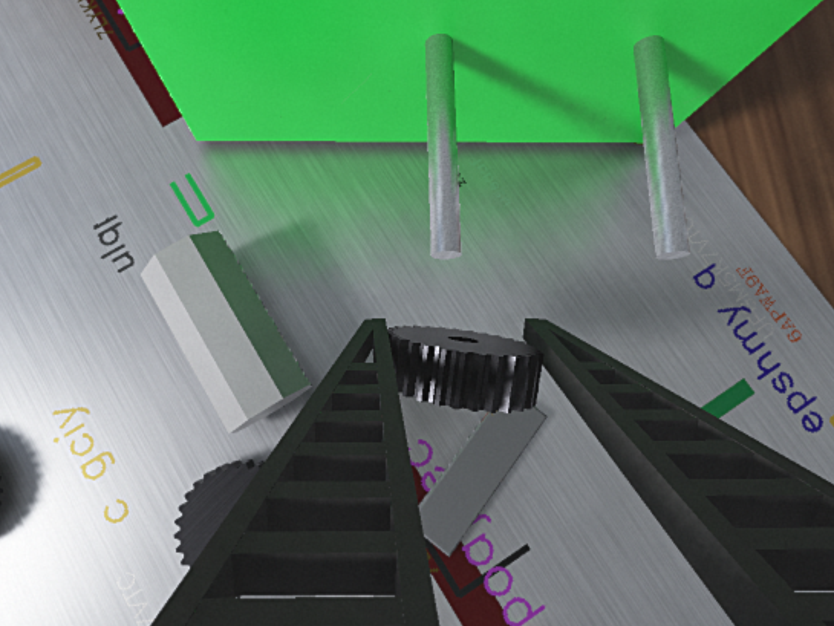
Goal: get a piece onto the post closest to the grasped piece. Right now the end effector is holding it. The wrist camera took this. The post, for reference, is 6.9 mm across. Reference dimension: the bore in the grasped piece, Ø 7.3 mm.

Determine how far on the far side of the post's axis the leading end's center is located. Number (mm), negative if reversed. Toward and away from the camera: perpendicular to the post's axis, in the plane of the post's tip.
6
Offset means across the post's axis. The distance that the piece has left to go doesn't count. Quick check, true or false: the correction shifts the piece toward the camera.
True
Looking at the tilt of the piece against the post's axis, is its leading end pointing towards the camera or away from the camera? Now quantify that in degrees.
Towards, 16°
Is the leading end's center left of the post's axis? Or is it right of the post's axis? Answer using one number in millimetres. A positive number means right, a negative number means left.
3
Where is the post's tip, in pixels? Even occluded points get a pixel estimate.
[446, 255]
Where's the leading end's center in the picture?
[463, 339]
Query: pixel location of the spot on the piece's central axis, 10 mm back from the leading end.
[457, 381]
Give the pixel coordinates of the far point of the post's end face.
[446, 259]
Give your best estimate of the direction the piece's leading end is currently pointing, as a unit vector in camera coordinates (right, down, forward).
[0.11, -0.99, -0.11]
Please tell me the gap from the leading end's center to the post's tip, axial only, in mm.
19 mm
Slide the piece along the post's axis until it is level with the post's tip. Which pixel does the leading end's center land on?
[460, 260]
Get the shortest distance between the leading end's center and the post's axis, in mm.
6 mm
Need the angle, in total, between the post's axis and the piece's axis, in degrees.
18°
